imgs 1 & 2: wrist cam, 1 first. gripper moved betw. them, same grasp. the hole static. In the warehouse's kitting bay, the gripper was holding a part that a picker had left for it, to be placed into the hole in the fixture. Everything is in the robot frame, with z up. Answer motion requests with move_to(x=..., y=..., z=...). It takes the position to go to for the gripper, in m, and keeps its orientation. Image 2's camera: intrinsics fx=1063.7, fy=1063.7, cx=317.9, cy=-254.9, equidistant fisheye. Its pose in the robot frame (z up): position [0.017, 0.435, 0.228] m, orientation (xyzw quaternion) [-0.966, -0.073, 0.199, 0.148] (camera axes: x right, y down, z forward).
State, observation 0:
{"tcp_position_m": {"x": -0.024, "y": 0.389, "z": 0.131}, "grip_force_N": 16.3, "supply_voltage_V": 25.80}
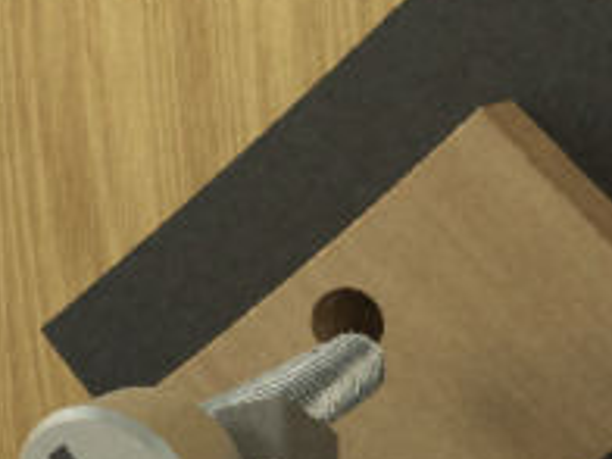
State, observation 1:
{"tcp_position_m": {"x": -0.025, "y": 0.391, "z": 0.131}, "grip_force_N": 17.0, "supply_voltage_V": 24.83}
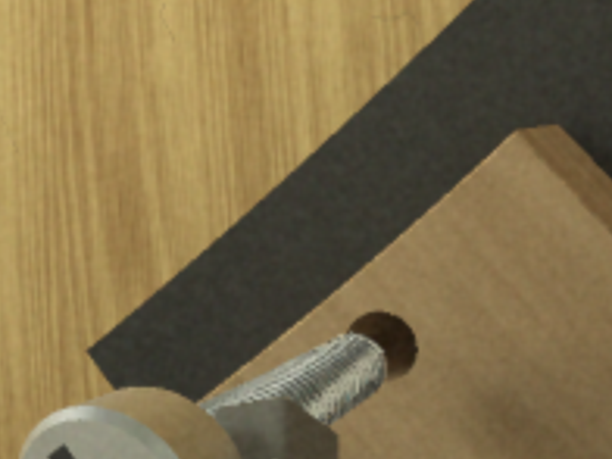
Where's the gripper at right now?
{"x": -0.025, "y": 0.391, "z": 0.131}
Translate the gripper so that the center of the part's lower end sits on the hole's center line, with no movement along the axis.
move_to(x=-0.025, y=0.391, z=0.131)
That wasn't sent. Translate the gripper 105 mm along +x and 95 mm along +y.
move_to(x=0.080, y=0.486, z=0.131)
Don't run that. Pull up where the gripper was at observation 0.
{"x": -0.024, "y": 0.389, "z": 0.131}
